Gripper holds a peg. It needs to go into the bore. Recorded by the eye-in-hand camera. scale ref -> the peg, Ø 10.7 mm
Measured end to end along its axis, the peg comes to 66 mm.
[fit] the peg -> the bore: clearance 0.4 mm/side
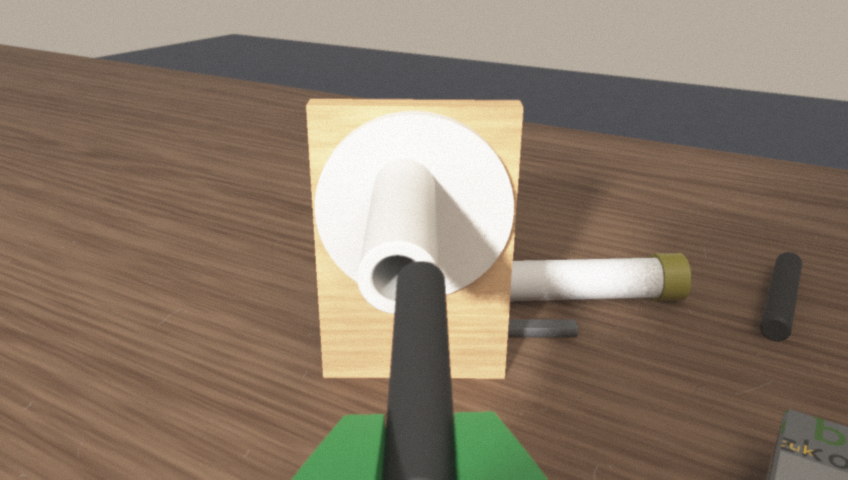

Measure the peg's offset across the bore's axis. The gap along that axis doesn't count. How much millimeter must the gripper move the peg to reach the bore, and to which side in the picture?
5.0 mm to the left

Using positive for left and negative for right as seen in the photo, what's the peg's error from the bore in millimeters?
-5.0 mm

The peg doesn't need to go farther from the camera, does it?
Yes, it does.
